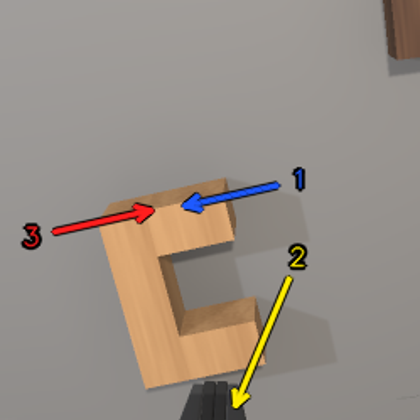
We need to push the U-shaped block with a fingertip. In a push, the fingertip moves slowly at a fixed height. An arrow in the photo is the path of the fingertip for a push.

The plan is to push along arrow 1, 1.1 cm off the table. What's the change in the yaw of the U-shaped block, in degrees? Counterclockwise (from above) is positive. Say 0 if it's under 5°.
23

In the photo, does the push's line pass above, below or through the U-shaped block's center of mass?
Above it

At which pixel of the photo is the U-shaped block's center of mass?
(176, 284)

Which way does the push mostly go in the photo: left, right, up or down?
left
